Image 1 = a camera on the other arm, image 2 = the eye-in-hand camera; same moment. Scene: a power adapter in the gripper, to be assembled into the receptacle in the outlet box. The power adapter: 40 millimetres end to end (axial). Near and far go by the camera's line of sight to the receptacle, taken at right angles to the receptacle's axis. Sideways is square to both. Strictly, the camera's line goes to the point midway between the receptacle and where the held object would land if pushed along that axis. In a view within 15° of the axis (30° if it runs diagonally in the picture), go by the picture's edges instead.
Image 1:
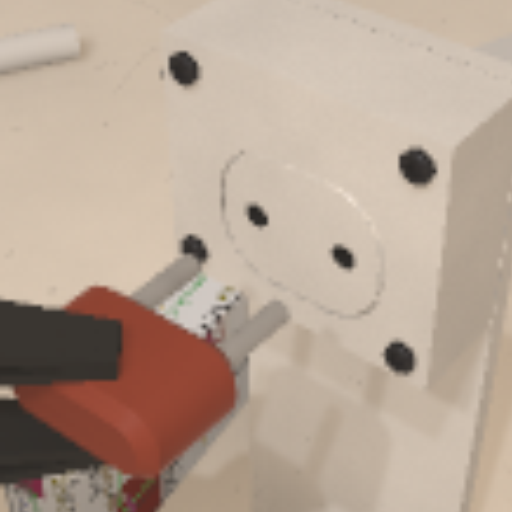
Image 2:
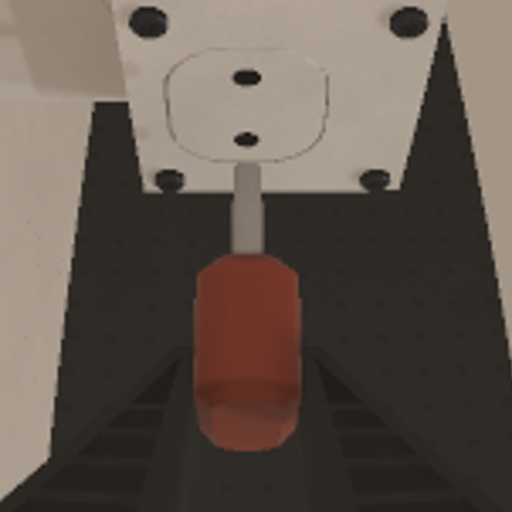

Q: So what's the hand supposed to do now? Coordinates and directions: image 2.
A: It's lined up and straight, so slide it straight in.
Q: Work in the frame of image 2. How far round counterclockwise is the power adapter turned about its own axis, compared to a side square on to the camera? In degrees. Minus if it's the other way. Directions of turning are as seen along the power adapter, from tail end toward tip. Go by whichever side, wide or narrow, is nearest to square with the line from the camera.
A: 0
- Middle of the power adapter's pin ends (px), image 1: x=236, y=285
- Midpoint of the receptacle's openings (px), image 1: x=299, y=235
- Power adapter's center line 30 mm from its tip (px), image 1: x=113, y=384
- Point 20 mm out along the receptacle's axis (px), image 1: x=226, y=294
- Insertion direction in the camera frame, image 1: [0.69, -0.55, 0.47]
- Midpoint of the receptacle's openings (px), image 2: x=246, y=110
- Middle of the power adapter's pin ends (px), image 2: x=247, y=196
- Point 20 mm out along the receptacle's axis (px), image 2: x=246, y=210
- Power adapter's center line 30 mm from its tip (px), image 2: x=247, y=368
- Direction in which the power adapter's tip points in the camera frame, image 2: [0.00, -0.77, 0.64]
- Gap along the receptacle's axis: 17.3 mm
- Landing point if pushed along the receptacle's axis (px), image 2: x=247, y=110
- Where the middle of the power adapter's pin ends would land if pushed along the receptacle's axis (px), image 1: x=299, y=235
